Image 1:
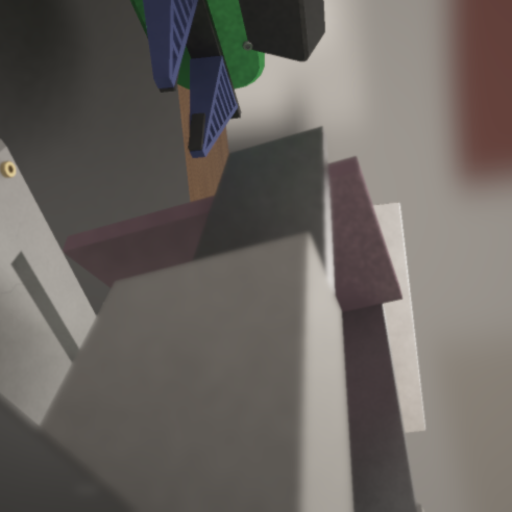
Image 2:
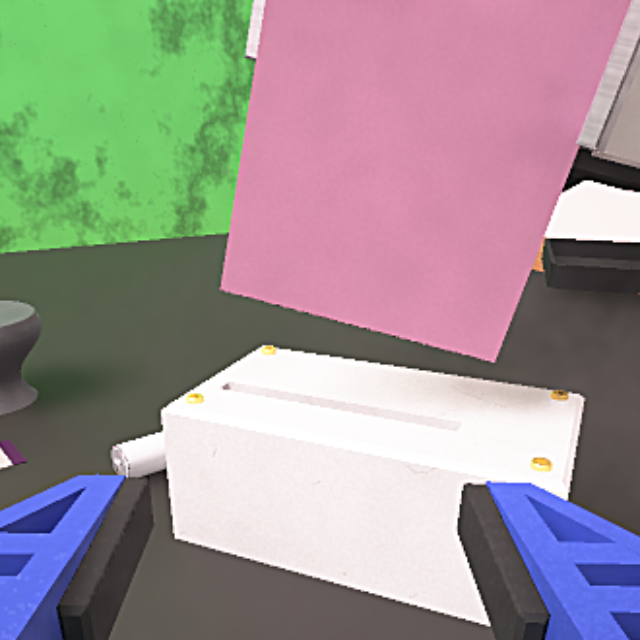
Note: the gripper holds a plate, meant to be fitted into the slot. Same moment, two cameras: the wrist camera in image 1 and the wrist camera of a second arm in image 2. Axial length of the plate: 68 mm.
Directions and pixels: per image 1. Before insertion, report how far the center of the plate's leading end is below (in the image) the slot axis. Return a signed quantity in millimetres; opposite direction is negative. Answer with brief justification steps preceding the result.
Leading end at (136, 300), slot at (64, 337)
Gap along the axis ≈ 20.3 mm
Pushed straight in, it lands at (61, 308)
Its miss has a component of 29.0 px up in the image
Scale that way ≈ 3.82 px/mm
Offset = 29.0 / 3.82 = 7.6 mm
Answer: -7.6

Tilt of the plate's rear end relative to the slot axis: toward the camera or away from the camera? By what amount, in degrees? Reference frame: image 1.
11 degrees toward

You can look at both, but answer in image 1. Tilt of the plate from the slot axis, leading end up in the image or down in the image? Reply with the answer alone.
Down

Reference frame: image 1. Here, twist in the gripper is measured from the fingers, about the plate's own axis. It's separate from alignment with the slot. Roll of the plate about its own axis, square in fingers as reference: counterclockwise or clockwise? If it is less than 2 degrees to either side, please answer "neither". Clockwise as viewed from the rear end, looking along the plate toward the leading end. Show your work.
Across its leading end, its midline runs from (135, 307) to (138, 293)
Square in the fingers, that would run from (133, 306) to (139, 294)
So it's rolled about 16° counterclockwise
Answer: Counterclockwise

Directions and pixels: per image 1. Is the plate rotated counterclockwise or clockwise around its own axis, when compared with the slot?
Counterclockwise

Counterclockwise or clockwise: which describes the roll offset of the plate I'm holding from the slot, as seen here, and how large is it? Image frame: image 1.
Counterclockwise, 16°.

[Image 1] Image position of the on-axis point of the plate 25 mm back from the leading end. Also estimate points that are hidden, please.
(222, 279)

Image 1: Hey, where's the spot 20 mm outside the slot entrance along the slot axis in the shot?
(138, 328)

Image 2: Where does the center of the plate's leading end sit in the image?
(357, 323)

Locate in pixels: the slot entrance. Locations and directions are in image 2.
(334, 404)

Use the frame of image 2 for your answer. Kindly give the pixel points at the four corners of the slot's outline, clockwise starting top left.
(218, 388), (229, 381), (462, 422), (457, 431)

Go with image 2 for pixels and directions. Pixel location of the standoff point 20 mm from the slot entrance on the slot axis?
(336, 315)

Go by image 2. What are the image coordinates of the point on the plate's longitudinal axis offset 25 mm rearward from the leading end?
(393, 191)

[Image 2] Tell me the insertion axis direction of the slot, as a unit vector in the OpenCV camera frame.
[-0.01, 0.88, 0.48]

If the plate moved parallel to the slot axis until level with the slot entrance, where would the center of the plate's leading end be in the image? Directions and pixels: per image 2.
(353, 416)
